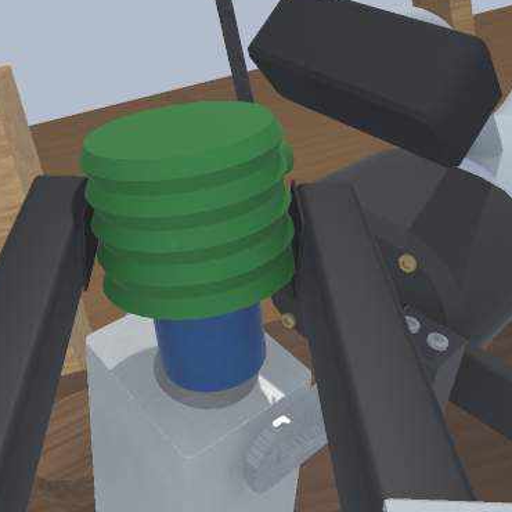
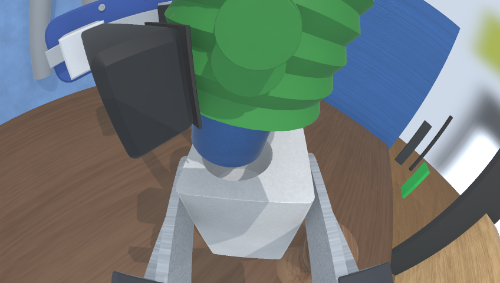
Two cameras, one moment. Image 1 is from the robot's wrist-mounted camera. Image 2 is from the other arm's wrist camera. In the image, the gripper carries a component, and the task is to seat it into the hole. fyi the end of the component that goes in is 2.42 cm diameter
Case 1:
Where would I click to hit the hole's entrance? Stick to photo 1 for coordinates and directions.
(206, 365)

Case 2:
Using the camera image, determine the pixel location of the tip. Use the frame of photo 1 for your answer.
(214, 359)

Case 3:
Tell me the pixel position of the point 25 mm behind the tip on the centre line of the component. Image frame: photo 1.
(198, 260)

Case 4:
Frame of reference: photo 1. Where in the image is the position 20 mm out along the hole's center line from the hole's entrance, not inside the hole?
(208, 299)

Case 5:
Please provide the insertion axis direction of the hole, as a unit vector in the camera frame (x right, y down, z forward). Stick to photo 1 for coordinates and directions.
[-0.02, 0.90, 0.45]

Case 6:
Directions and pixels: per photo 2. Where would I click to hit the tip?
(227, 140)

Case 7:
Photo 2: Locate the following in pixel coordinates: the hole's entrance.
(237, 152)

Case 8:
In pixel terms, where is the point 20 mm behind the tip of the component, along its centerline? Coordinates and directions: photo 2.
(240, 88)

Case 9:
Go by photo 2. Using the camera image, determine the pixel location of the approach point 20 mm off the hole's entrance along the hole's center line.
(234, 102)

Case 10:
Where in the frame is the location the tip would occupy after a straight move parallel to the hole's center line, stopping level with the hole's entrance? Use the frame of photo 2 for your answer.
(228, 150)

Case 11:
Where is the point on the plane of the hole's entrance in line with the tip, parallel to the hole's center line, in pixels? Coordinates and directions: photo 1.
(213, 375)

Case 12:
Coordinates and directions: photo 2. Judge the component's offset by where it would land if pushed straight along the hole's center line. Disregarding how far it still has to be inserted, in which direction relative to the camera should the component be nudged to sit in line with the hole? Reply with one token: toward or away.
toward

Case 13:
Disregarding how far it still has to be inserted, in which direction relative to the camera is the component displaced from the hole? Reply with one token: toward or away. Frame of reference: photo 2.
away

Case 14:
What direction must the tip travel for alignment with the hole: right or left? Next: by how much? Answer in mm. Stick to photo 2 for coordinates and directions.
3.1 mm right

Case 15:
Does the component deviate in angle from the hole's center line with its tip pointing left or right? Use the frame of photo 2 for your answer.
left

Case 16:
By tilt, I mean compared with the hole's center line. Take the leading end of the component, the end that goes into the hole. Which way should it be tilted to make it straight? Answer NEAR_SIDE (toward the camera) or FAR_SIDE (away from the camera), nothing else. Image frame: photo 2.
NEAR_SIDE

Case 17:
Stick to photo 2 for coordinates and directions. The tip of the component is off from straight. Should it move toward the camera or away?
toward

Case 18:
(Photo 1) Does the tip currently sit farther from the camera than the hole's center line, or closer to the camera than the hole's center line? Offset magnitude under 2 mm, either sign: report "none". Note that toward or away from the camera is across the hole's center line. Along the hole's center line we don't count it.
closer

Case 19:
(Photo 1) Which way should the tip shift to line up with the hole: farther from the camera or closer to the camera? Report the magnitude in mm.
2.7 mm farther
